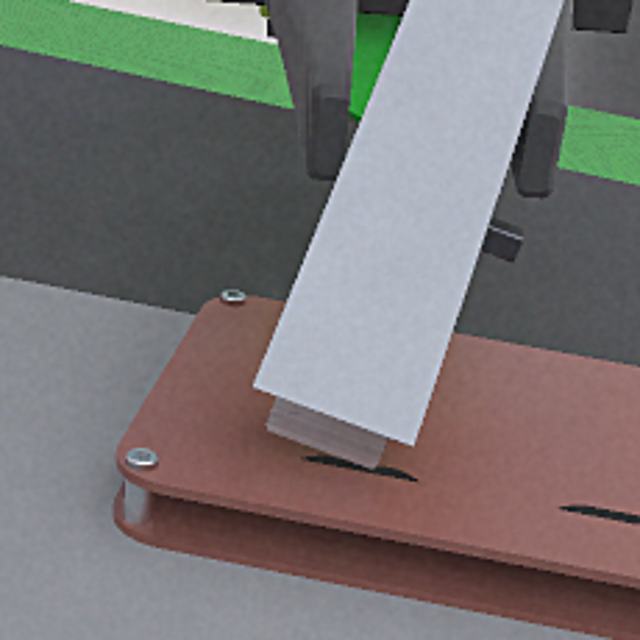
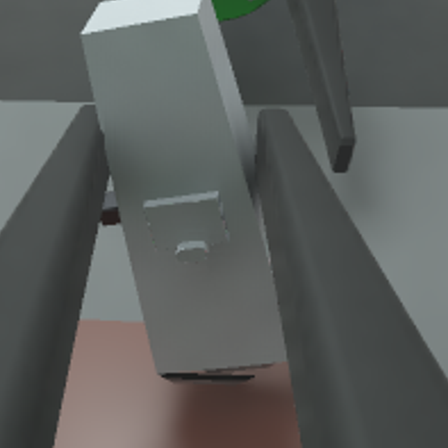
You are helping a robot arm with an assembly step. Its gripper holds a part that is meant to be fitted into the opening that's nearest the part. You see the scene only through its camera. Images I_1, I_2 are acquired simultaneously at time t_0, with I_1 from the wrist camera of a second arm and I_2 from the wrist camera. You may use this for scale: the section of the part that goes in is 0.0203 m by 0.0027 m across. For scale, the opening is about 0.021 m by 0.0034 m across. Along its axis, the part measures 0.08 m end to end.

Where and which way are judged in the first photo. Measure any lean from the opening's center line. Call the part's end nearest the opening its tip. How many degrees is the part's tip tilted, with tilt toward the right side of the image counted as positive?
-10°
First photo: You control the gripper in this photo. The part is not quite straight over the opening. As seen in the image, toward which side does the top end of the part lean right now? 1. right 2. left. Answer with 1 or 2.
1
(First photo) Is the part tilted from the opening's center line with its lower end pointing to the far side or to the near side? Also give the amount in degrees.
4° to the near side
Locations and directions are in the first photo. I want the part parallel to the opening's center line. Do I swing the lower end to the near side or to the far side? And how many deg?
4° to the far side
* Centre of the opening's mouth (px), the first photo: [360, 466]
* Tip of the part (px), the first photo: [321, 447]
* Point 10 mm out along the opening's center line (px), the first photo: [370, 414]
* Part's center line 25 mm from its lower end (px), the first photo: [371, 313]
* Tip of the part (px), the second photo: [239, 366]
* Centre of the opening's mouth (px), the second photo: [204, 378]
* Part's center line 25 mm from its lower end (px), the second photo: [215, 274]
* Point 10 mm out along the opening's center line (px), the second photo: [203, 342]
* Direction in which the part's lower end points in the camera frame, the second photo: [0.22, 0.89, 0.39]
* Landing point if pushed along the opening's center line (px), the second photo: [239, 376]
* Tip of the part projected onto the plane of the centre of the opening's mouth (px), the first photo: [318, 461]
